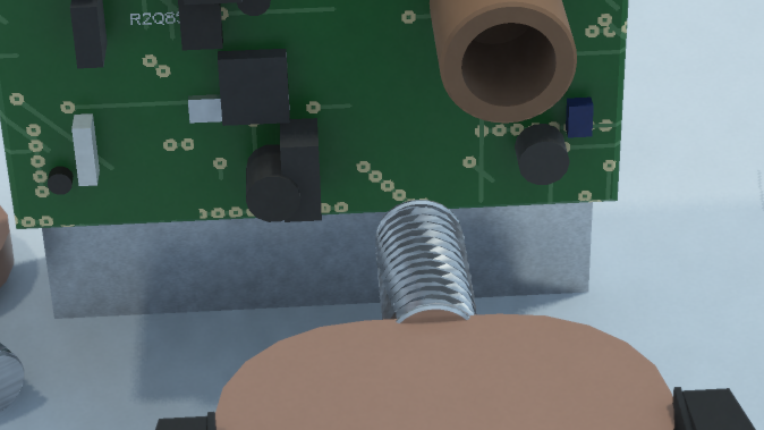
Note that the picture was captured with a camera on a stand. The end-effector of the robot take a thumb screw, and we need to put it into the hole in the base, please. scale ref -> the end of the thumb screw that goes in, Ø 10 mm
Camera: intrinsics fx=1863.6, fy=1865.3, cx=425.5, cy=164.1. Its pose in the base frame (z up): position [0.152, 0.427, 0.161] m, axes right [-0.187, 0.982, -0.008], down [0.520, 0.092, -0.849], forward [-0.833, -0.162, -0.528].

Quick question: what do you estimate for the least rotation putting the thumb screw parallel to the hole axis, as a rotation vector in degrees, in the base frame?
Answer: [-1, 3, 0]
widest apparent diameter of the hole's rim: 95 px
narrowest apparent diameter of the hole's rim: 82 px
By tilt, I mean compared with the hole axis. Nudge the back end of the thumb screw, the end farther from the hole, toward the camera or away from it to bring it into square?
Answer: Away from it
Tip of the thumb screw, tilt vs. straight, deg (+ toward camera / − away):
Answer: -3°
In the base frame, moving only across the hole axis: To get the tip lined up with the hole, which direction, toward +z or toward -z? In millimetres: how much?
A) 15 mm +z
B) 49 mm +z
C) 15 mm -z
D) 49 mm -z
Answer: A
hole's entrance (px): [508, 65]
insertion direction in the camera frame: [-0.07, -0.53, 0.85]
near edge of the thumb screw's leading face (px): [411, 199]
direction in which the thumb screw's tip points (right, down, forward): [-0.07, -0.49, 0.87]
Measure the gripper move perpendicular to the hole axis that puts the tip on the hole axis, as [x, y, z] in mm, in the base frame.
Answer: [-2.9, 10.8, 14.5]
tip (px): [418, 235]
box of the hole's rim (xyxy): [461, 22, 556, 106]
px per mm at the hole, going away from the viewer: 7.7
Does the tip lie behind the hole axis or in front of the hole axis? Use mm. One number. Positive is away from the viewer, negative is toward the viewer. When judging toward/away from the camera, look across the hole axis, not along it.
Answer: 13
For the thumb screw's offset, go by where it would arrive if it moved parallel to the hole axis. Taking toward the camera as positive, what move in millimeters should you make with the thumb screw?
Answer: 13 mm
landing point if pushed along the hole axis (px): [411, 178]
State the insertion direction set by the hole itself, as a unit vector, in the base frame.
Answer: [-0.97, -0.26, 0.00]
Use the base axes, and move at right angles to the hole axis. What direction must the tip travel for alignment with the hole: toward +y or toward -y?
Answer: +y
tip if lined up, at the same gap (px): [521, 118]
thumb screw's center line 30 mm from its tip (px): [440, 395]
